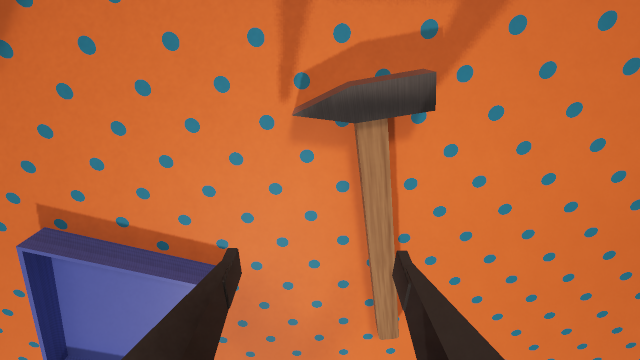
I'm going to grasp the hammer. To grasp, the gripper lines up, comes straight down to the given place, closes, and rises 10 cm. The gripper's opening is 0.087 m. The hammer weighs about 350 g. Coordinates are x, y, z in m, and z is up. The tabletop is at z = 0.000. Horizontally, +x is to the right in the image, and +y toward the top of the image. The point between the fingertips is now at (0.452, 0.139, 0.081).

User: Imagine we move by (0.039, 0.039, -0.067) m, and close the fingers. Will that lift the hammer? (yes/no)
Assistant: yes

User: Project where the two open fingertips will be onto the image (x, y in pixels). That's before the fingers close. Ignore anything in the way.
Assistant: (311, 153) and (432, 155)

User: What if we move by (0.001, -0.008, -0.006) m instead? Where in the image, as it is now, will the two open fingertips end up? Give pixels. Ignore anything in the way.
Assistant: (245, 264) and (391, 266)

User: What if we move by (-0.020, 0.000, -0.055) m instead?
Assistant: (233, 208) and (349, 210)
